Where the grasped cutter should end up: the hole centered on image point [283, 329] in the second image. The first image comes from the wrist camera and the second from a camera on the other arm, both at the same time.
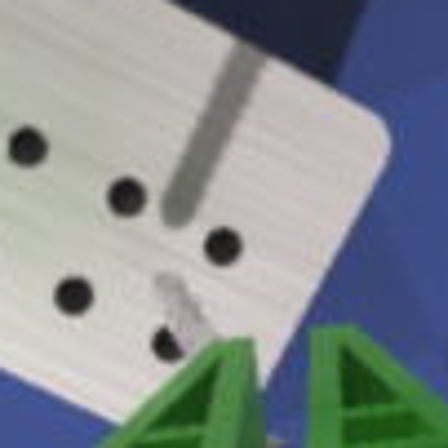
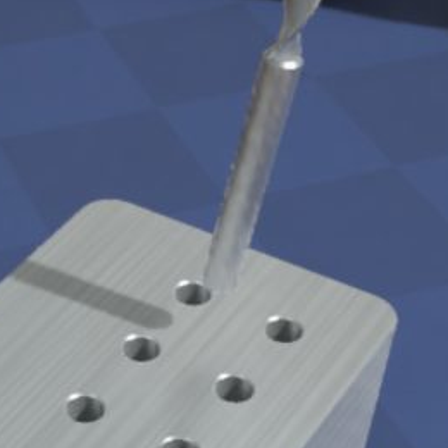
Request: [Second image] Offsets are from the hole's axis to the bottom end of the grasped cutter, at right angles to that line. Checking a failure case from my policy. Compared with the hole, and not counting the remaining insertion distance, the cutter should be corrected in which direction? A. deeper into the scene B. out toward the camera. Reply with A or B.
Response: A

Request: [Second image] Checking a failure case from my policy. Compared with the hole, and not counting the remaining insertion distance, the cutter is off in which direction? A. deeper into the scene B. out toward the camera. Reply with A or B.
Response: B

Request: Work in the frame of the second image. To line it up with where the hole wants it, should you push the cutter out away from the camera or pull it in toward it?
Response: Push out

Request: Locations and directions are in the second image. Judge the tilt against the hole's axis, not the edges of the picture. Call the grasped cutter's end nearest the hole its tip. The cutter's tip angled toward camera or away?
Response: toward

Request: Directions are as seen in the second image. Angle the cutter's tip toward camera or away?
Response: away

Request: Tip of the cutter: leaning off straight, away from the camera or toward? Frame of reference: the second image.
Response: Toward

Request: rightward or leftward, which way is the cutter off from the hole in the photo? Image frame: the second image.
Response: leftward

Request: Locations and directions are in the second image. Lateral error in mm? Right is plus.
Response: -6.6 mm

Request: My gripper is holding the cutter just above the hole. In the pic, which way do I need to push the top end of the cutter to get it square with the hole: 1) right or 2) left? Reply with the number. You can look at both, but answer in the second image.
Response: 2

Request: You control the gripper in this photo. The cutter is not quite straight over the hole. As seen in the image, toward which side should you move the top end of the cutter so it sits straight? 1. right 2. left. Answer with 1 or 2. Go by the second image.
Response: 2

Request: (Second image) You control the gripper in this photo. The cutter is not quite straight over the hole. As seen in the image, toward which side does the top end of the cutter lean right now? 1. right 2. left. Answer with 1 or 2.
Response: 1
